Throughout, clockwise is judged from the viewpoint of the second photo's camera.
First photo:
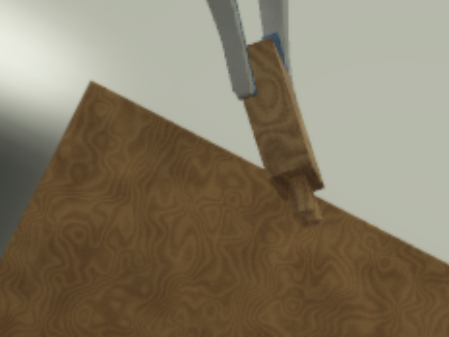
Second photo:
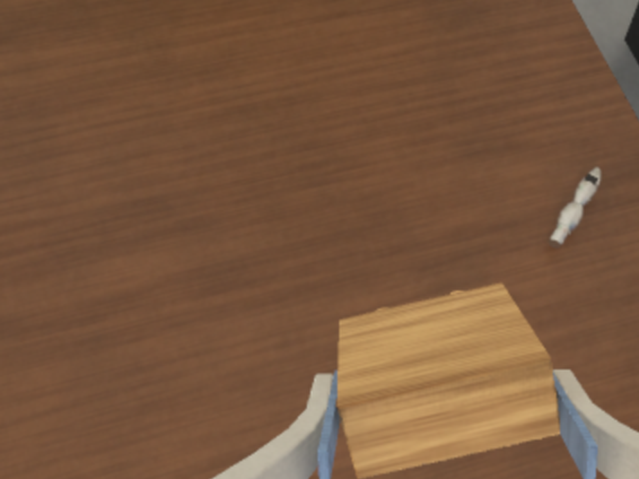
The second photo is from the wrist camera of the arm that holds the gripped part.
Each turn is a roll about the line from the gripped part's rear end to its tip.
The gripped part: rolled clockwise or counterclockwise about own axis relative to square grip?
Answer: Counterclockwise
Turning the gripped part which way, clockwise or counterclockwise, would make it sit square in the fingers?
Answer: Clockwise
